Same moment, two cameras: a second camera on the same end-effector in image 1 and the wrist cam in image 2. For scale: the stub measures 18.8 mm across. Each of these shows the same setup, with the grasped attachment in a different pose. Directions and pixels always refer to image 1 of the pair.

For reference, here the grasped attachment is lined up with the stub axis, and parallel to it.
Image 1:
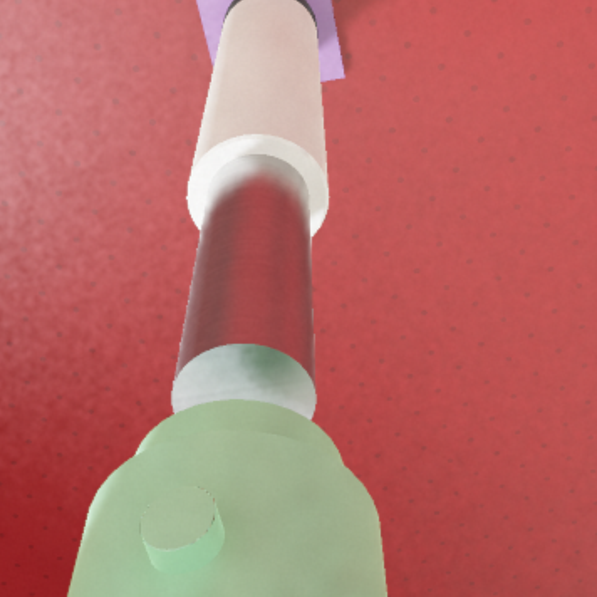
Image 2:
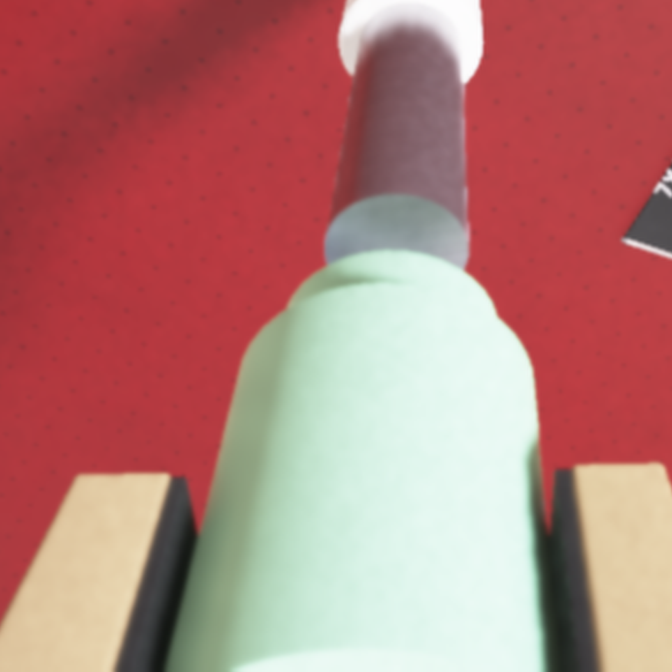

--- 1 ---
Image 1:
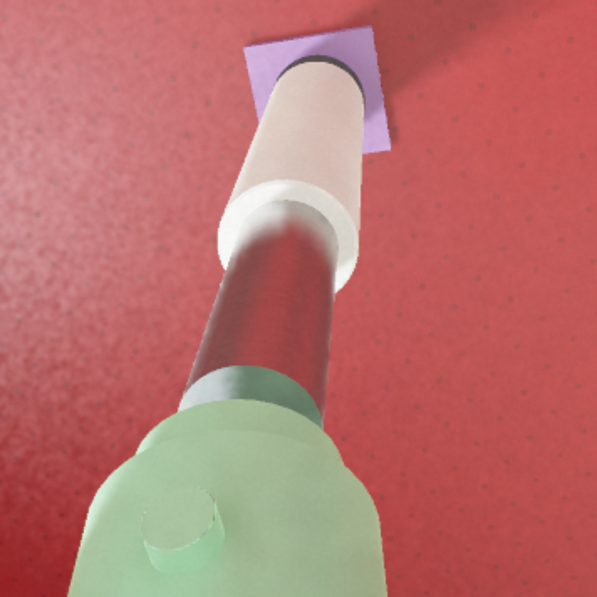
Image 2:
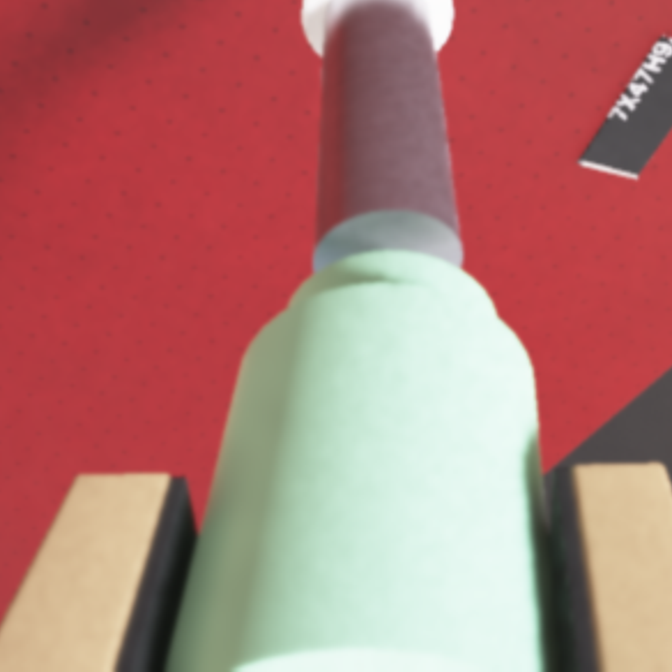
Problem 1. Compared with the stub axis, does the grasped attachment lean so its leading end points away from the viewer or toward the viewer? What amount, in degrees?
toward, 6°
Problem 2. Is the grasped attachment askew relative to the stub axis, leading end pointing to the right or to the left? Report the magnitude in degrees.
left, 6°
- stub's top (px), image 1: (249, 428)
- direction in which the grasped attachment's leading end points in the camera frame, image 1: [-0.03, -0.44, 0.90]

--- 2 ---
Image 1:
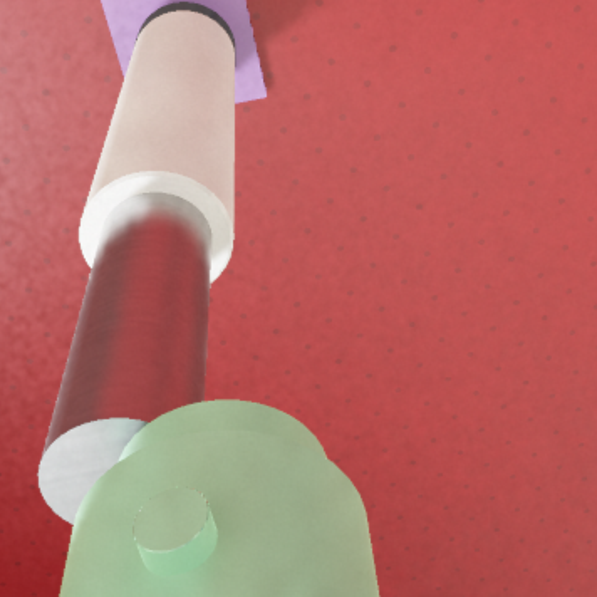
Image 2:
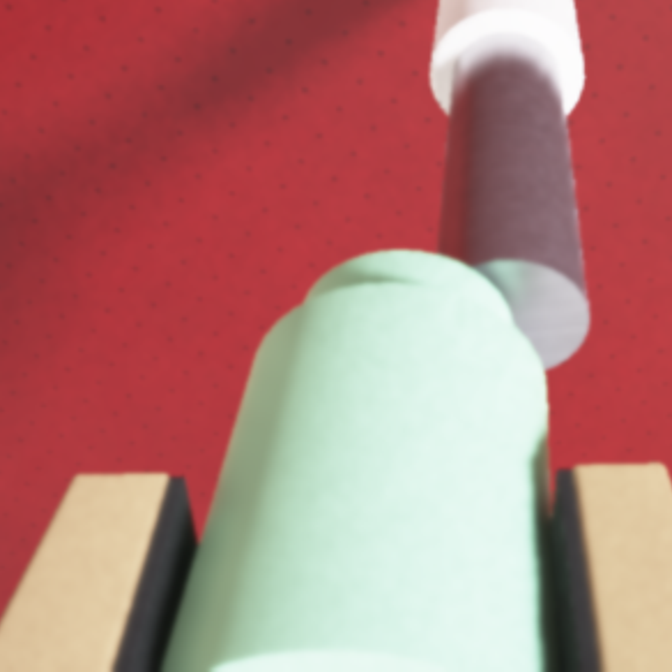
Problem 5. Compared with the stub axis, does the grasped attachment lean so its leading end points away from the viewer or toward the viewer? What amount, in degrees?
0°
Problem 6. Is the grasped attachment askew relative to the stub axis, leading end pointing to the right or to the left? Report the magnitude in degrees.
0°
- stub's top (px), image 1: (120, 479)
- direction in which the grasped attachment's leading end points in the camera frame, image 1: [-0.09, -0.44, 0.89]

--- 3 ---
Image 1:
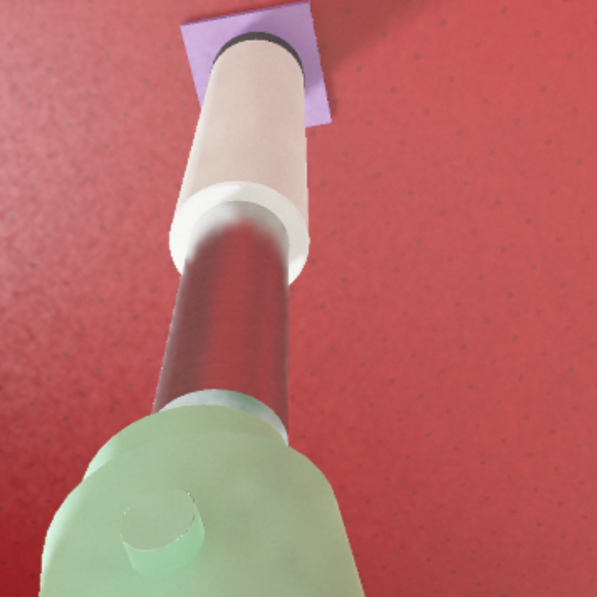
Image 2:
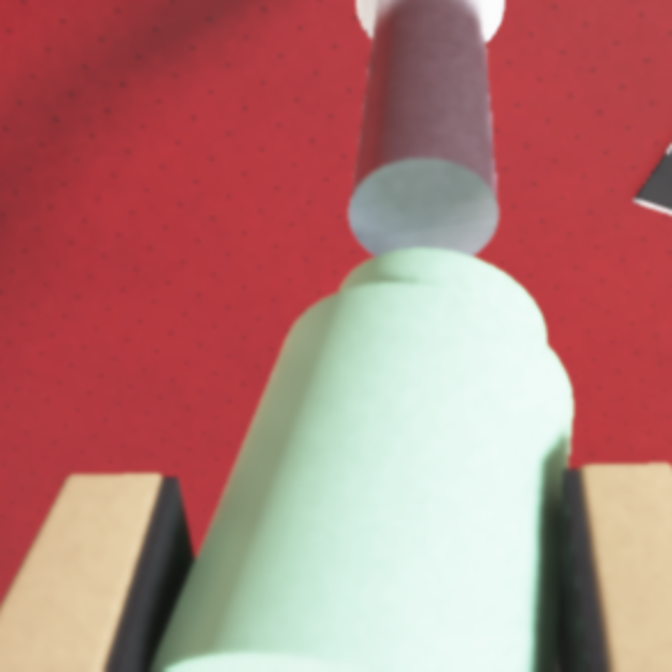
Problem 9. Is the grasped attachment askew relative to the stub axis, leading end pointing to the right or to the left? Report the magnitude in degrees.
left, 10°
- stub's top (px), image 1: (217, 446)
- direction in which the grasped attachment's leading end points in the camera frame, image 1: [-0.21, -0.40, 0.89]

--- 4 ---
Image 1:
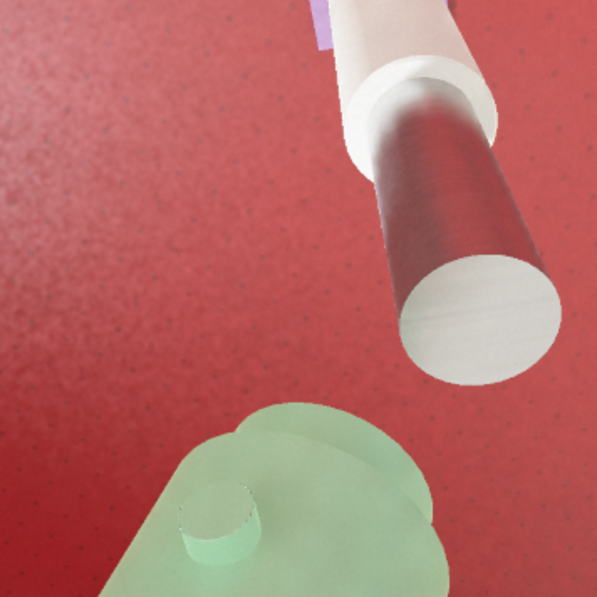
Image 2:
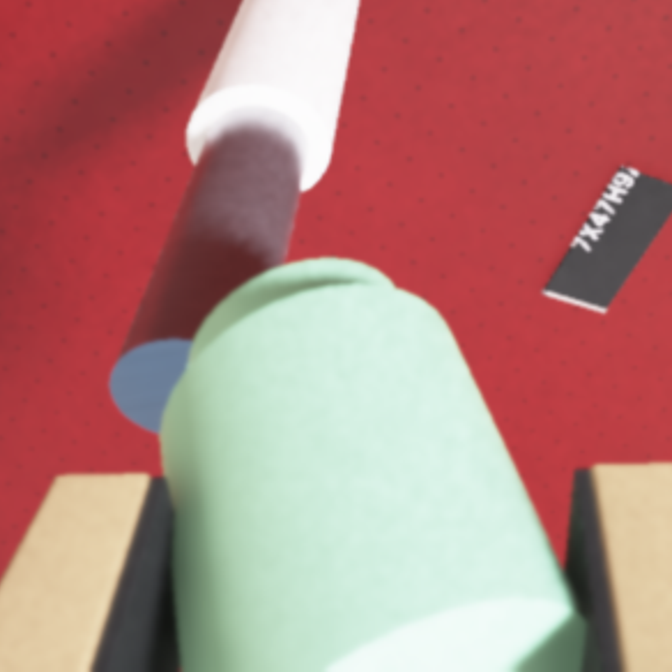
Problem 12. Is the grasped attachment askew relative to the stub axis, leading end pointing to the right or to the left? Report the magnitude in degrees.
right, 20°
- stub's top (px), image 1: (480, 322)
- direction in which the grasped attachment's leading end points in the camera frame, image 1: [0.32, -0.43, 0.85]
